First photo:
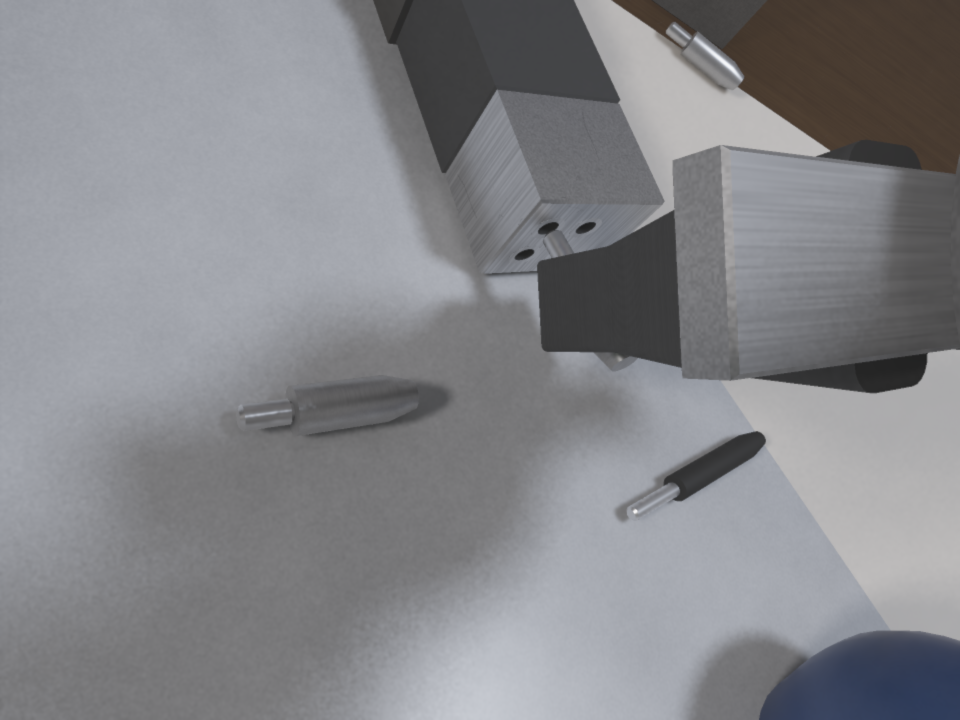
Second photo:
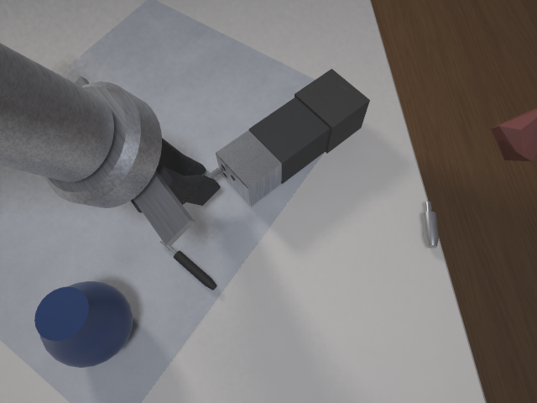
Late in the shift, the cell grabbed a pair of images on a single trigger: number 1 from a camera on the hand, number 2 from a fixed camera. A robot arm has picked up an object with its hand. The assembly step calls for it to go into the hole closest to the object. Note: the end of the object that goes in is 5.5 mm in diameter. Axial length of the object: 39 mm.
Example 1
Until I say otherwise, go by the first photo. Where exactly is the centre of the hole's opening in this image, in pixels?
(548, 228)
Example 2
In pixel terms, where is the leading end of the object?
(551, 235)
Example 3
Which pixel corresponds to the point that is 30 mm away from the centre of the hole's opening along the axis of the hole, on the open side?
(589, 333)
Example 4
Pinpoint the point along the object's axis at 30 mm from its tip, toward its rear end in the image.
(606, 331)
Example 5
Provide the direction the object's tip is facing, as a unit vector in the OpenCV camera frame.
[-0.40, -0.84, 0.37]
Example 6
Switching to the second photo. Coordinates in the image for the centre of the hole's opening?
(223, 167)
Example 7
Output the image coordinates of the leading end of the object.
(221, 169)
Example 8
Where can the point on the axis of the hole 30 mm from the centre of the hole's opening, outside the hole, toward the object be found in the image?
(193, 189)
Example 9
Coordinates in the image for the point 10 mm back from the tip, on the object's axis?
(211, 175)
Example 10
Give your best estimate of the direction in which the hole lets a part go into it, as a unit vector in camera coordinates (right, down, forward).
[0.76, -0.58, 0.28]
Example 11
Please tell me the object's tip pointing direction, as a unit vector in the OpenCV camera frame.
[0.72, -0.56, 0.41]
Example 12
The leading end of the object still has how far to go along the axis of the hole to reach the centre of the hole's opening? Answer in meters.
0.0021 m
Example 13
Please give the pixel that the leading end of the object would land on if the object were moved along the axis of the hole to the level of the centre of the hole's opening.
(223, 167)
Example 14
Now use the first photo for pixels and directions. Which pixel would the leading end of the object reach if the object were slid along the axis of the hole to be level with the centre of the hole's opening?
(548, 228)
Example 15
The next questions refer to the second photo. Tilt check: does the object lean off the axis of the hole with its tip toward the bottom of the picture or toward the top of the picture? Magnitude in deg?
down, 1°
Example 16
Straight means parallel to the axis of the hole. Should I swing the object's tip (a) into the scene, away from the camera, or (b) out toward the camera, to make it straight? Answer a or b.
b
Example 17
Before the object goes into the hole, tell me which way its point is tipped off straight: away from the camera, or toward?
Away
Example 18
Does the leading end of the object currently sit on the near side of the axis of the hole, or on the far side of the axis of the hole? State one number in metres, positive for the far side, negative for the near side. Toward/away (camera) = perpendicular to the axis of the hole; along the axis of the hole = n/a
0.0000
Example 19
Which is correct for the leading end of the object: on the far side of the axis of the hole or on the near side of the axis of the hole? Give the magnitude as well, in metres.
0.0000 m
